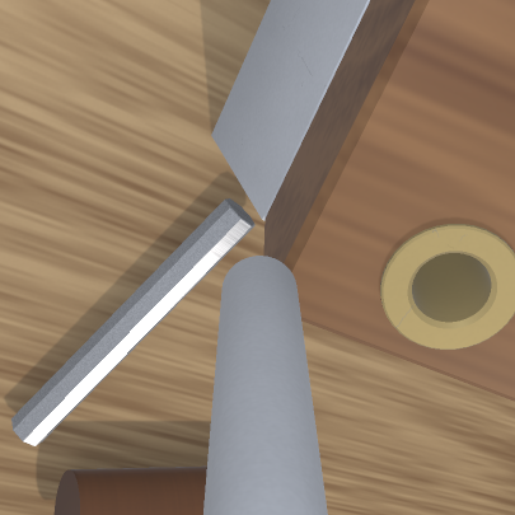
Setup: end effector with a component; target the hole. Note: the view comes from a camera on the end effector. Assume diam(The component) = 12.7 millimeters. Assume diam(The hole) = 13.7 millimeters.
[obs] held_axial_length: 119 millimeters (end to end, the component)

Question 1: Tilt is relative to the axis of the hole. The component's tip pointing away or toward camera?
away

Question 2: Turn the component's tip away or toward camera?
toward

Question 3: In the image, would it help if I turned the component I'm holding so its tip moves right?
Yes

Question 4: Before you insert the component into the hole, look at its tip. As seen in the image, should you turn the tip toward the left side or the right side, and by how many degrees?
The right side, 3 degrees

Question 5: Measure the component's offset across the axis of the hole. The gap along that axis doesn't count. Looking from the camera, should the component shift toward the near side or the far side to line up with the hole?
Far side

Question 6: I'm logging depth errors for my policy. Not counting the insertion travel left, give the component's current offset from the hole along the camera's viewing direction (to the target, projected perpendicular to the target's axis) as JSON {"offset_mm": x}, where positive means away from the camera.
{"offset_mm": -7.2}

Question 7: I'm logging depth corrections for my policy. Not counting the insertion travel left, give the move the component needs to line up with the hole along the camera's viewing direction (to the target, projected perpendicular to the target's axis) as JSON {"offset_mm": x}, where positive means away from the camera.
{"offset_mm": 7.2}

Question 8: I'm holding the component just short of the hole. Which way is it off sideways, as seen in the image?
Left.
